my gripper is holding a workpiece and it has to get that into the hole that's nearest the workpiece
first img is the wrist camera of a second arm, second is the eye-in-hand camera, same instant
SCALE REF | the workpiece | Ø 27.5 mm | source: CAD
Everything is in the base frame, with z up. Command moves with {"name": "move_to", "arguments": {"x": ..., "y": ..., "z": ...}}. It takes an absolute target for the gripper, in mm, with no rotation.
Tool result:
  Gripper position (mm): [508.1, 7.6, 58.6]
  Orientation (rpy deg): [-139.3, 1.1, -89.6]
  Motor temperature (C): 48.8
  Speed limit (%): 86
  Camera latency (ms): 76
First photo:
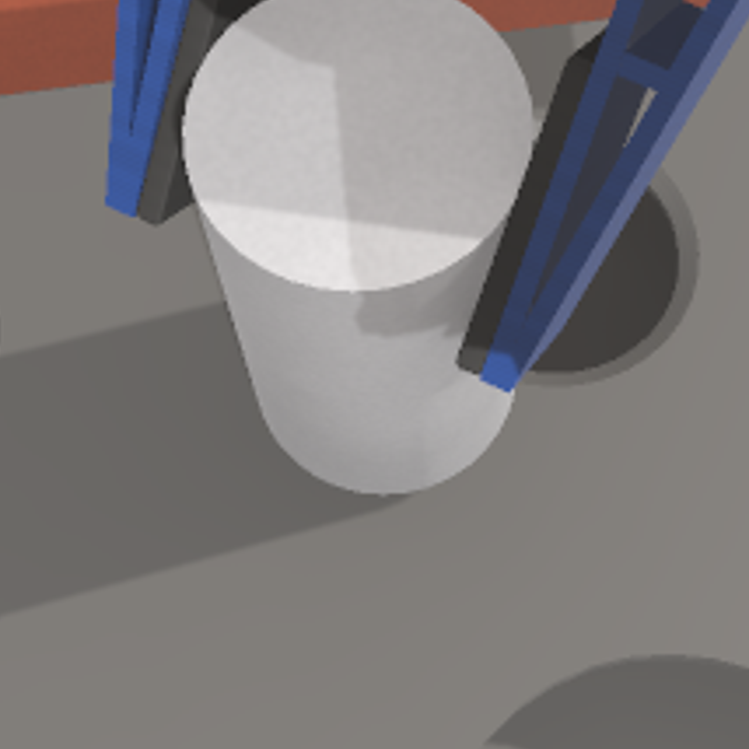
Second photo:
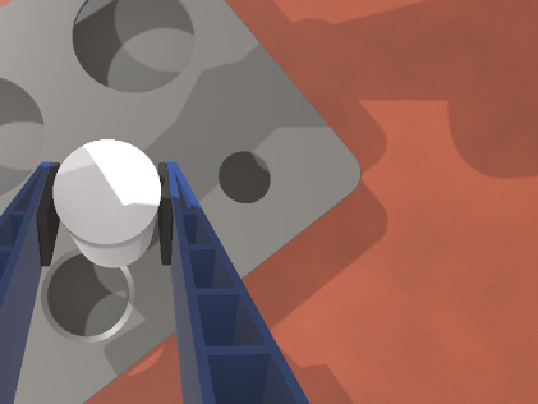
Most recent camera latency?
76 ms
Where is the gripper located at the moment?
[508.1, 7.6, 58.6]
